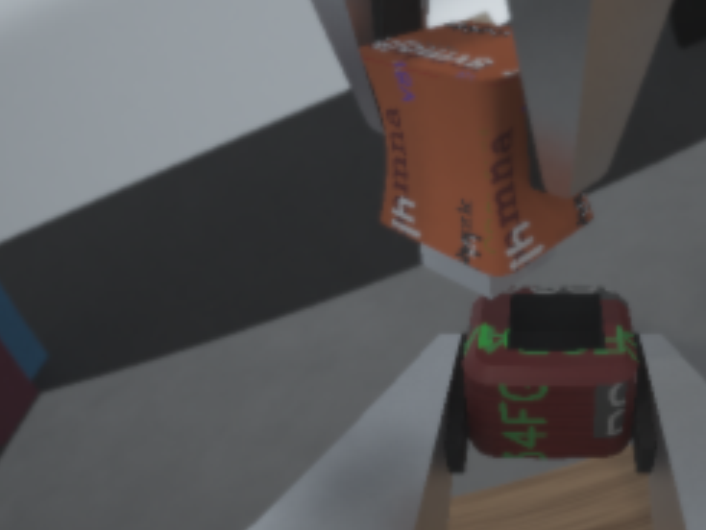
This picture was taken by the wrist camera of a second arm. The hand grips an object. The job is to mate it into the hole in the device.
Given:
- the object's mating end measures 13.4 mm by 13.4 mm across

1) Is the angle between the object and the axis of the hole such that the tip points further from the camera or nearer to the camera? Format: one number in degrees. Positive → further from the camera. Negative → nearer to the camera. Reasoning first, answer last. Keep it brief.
Tip at (489, 263)
30 mm back along its center line: (473, 62)
If it were straight, that would be at (481, 62)
The difference has a component of 0.3 px further from the camera
At about 2.28 px/mm, that's 0.3 / 2.28 = 0.1 mm
Its back end leans asin(0.1 / 30) = 0° that way
=> 0
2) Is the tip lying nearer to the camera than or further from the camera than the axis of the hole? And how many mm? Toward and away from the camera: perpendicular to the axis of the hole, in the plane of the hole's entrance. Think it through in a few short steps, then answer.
Tip at (489, 263), hole at (556, 321)
Gap along the axis ≈ 10.1 mm
Pushed straight in, it lands at (492, 318)
Its miss has a component of 3.9 px further from the camera
Scale that way ≈ 4.02 px/mm
Offset = 3.9 / 4.02 = 1.0 mm
=> Further, 1.0 mm
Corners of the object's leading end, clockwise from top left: (426, 267), (487, 232), (552, 258), (491, 299)
